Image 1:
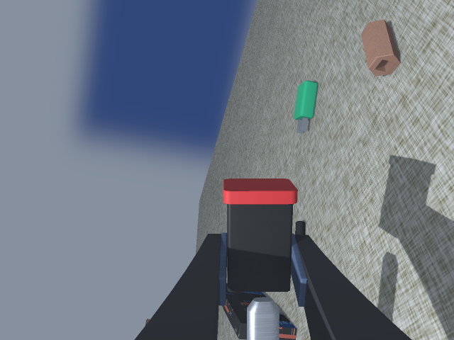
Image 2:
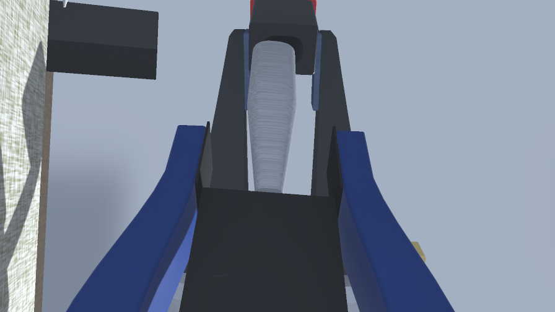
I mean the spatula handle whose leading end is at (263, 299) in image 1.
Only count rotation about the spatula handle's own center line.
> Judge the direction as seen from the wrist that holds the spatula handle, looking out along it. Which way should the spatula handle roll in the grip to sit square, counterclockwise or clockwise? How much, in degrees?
counterclockwise, 3°
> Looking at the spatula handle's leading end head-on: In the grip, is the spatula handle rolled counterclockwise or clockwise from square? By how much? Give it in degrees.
counterclockwise, 3°
